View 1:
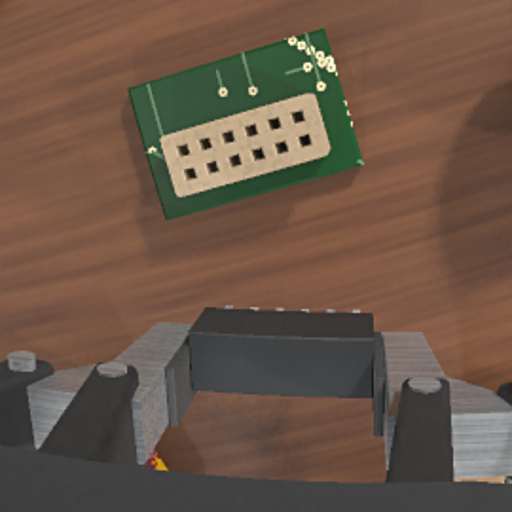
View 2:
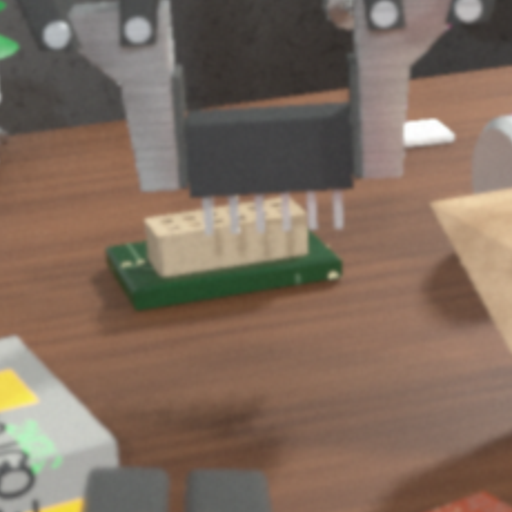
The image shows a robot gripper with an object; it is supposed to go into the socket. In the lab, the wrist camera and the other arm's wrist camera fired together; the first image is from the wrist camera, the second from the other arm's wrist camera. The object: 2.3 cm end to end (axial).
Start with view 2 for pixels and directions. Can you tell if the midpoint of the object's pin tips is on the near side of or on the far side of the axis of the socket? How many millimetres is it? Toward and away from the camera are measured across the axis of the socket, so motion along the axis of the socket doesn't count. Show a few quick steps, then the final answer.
Leading end at (273, 226), socket at (224, 216)
Gap along the axis ≈ 8.8 mm
Pushed straight in, it lands at (276, 267)
Its miss has a component of 54.9 px to the near side
Scale that way ≈ 1.55 px/mm
Offset = 54.9 / 1.55 = 35.4 mm
So: 35.4 mm to the near side

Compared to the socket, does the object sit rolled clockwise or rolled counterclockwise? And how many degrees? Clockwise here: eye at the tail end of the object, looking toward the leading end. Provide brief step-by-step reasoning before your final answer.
Across its leading end, its midline runs from (205, 229) to (342, 222)
Matched to the socket, that would run from (208, 236) to (338, 216)
So it's rolled about 17° clockwise
So: 17 degrees clockwise

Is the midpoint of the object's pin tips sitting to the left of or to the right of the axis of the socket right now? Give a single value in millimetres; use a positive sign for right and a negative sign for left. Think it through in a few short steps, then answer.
Leading end at (273, 226), socket at (224, 216)
Gap along the axis ≈ 8.8 mm
Pushed straight in, it lands at (276, 267)
Its miss has a component of 47.8 px right
Scale that way ≈ 4.77 px/mm
Offset = 47.8 / 4.77 = 10.0 mm
So: 10.0
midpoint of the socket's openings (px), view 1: (242, 146)
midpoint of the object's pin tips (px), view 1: (292, 324)
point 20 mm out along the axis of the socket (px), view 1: (223, 154)
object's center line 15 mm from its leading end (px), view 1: (285, 350)
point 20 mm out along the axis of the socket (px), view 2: (218, 128)
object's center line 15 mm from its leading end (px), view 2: (269, 152)
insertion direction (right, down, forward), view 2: [0.08, 0.94, 0.34]
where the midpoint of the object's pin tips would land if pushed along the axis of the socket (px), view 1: (296, 310)

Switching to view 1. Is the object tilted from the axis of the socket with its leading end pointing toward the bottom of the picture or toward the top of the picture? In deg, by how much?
0 degrees
